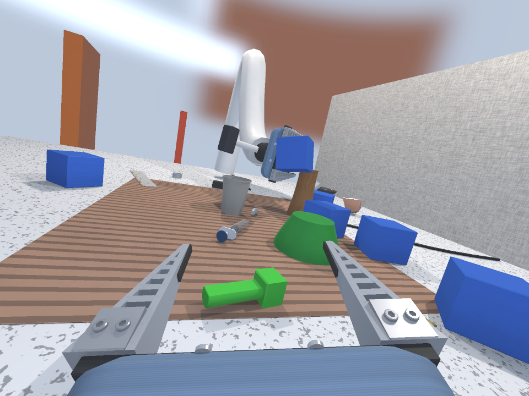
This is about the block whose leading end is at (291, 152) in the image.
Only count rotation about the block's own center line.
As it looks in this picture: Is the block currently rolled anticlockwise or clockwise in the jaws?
anticlockwise

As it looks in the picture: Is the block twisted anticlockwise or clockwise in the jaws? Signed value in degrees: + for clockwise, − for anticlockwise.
-15
